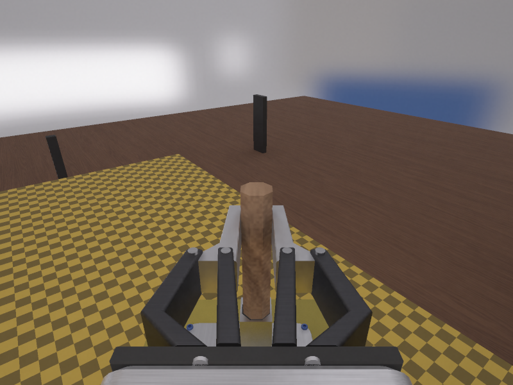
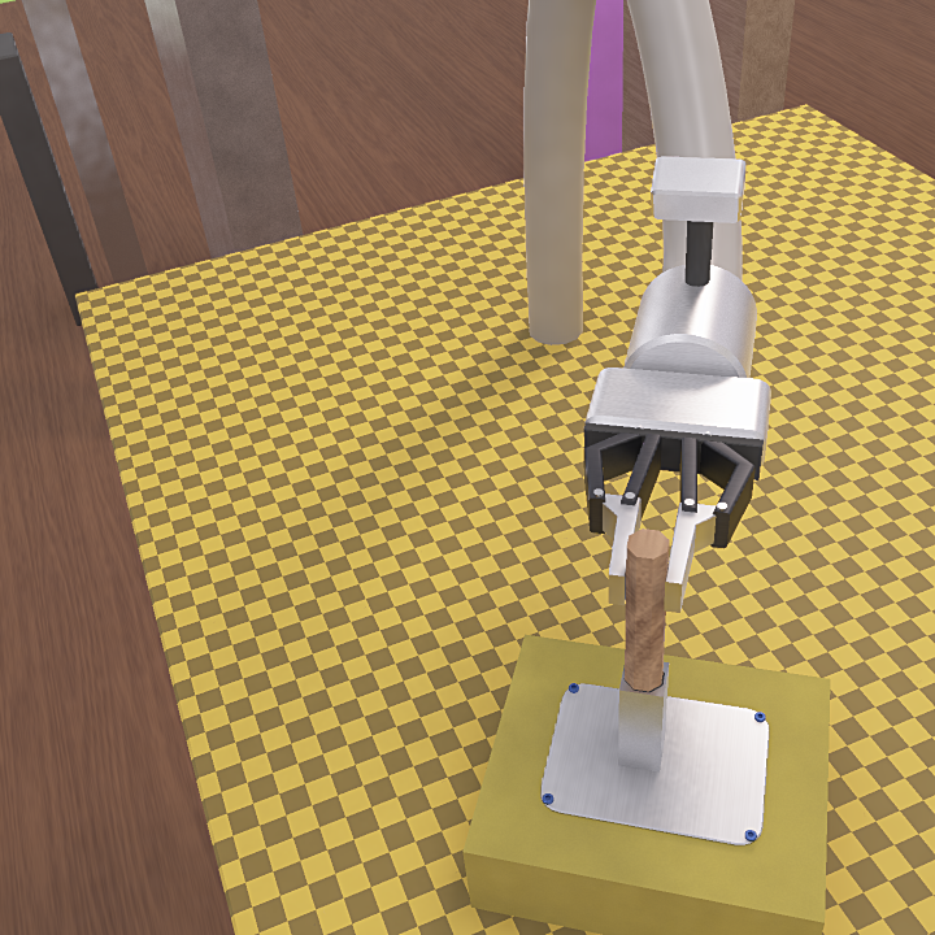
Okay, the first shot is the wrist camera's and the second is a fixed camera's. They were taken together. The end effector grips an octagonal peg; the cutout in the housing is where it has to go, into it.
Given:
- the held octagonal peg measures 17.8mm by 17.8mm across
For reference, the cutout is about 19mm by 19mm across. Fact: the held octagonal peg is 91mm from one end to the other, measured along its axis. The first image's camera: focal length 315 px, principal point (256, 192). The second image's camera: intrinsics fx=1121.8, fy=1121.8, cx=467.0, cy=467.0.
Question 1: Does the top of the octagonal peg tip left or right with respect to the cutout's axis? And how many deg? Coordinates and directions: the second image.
0°
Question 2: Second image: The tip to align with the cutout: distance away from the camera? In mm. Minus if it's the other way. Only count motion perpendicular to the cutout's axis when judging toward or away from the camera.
0.0
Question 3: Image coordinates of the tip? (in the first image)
(256, 308)
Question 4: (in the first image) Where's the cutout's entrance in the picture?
(255, 309)
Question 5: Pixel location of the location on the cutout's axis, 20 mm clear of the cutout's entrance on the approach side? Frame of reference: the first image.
(255, 286)
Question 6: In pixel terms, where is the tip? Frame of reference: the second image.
(643, 676)
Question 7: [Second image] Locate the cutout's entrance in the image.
(644, 676)
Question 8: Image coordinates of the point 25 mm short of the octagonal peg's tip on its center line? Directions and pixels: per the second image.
(644, 642)
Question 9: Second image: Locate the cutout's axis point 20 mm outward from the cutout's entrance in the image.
(645, 649)
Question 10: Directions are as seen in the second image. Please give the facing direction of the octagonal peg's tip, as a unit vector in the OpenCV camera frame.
[0.08, 0.76, 0.65]
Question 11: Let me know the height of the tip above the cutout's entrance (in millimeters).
0.2
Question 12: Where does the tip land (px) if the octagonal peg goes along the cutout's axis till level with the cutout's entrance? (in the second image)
(643, 676)
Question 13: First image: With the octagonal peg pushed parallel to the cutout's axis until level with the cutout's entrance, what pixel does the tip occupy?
(256, 309)
